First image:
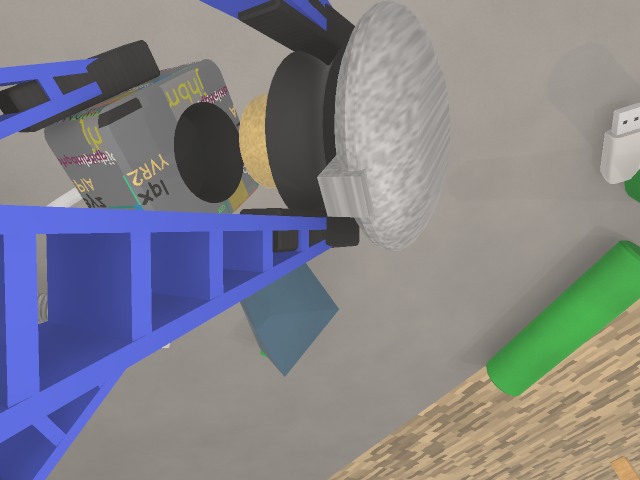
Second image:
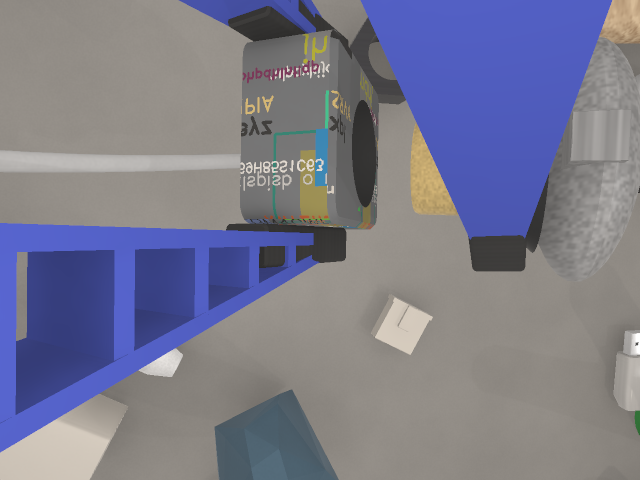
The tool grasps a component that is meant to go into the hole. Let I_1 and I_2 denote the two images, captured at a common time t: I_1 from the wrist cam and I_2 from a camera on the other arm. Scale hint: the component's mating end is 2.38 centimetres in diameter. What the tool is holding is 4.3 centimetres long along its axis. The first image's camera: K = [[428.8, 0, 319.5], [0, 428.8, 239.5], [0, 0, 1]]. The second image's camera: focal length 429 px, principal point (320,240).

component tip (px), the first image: (267,142)
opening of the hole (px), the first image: (212,153)
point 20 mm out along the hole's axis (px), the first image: (277,146)
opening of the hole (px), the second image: (365,154)
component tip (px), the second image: (417,166)
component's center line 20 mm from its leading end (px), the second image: (504,165)
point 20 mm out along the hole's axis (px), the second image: (452,150)
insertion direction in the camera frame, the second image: [-0.94, -0.02, 0.33]
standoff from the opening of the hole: 11.4 mm
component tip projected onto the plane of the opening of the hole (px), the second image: (372,168)
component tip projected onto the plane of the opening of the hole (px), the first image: (232,146)

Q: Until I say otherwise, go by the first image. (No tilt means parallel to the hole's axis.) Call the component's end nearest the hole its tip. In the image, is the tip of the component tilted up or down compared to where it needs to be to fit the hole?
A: up

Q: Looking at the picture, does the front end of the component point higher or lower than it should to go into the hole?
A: higher

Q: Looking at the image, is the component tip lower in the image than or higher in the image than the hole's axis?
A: higher

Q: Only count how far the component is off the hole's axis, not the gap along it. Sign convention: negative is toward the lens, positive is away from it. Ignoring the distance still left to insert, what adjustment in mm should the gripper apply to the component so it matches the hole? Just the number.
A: -8.3

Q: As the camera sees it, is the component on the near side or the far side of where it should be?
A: the far side

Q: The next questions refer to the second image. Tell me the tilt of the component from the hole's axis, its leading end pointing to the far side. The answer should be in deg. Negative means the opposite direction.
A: 1

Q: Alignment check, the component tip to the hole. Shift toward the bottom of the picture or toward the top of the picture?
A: up

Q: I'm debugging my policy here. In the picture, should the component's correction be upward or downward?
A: Upward
